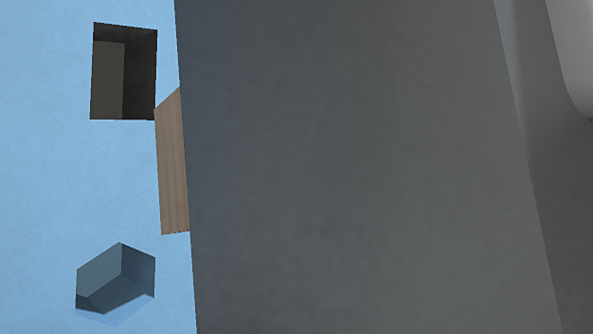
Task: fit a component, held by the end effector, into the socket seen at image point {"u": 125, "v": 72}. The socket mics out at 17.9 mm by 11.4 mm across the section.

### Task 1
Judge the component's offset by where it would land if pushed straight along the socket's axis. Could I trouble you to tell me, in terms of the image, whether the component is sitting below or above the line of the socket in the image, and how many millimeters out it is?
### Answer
Below, 16.4 mm

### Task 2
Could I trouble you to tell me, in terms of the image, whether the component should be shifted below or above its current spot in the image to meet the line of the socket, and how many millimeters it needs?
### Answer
Above, 16.4 mm

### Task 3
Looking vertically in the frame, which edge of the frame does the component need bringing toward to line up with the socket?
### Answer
The top edge

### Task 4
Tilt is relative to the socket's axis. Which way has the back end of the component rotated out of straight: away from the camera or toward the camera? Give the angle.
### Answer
Toward the camera, 3°

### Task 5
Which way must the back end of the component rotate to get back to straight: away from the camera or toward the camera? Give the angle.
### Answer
Away from the camera, 3°

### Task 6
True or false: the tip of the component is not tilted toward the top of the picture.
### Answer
True

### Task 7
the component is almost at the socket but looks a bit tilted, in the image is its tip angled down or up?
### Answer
its tip is angled down.

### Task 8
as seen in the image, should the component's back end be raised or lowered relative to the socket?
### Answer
it should be lowered.
